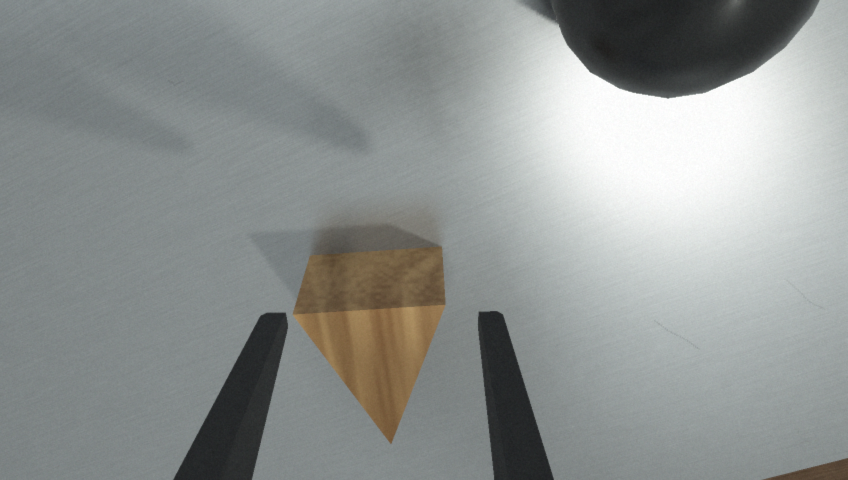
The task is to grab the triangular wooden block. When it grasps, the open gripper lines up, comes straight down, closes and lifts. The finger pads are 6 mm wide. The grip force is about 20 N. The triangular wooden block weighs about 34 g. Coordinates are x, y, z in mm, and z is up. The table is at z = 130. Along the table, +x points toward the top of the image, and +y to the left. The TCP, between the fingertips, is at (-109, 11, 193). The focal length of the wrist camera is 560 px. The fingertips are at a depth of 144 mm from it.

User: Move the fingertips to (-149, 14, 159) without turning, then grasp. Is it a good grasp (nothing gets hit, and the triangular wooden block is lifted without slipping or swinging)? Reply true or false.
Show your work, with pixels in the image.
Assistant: Open fingertips: (312, 343) and (453, 342)
Their height above the table: 29 mm
Way in: clear.
The fingers overlap it by 6 mm from their tips.
Width at the pads: 37 mm
Once gripped, the pads press on it about 20° from head-on.
Weight: about 34 g
Center of mass: (380, 326), 3 mm horizontally from the middle of where it's gripped
The pads can hold that.
Answer: true
